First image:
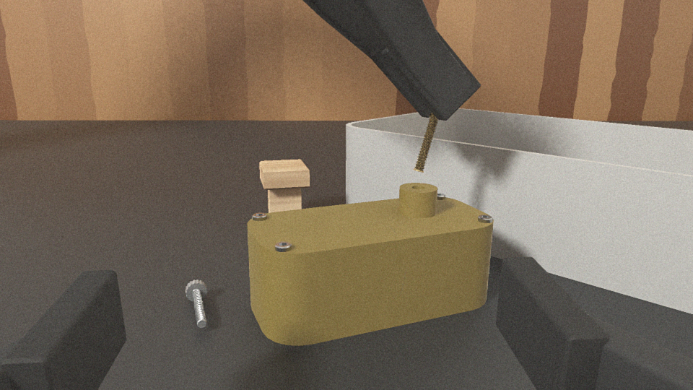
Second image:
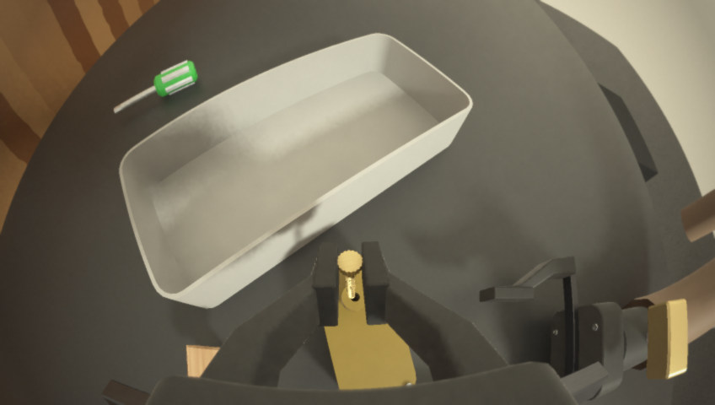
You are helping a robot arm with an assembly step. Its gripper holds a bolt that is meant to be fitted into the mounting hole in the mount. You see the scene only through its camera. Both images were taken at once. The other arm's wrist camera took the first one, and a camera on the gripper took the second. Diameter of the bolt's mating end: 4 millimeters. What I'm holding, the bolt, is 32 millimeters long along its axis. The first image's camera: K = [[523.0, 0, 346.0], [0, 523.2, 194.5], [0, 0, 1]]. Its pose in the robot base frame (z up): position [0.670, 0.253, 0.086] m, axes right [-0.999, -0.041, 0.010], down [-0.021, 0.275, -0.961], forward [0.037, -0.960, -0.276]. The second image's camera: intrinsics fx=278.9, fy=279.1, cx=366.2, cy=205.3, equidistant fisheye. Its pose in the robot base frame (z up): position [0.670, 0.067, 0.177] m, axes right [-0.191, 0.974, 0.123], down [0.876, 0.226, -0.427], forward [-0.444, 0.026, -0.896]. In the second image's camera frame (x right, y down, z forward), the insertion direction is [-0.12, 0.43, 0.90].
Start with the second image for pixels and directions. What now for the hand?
Tilt the bolt's rear end 5° right and 16° down in the image, pivoting on its lower end. Shift the bolt 2 mm right. Then guide it straight in.
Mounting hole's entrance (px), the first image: [418, 187]
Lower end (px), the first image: [418, 171]
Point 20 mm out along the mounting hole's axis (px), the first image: [421, 130]
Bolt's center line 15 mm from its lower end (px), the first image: [430, 129]
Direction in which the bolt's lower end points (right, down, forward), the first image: [-0.27, 0.95, 0.14]
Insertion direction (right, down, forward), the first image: [-0.01, 0.96, 0.28]
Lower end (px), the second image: [351, 294]
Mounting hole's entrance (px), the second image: [355, 297]
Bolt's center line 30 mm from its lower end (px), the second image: [349, 264]
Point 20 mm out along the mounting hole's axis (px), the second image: [359, 291]
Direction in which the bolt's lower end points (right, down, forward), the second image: [-0.03, 0.66, 0.75]
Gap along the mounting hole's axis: 5 mm
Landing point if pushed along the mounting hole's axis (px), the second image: [350, 296]
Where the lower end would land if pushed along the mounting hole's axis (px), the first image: [417, 185]
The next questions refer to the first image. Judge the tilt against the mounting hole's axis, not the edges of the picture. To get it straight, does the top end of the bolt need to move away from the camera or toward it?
Toward
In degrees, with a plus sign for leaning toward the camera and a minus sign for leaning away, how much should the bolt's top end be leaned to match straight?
+10°
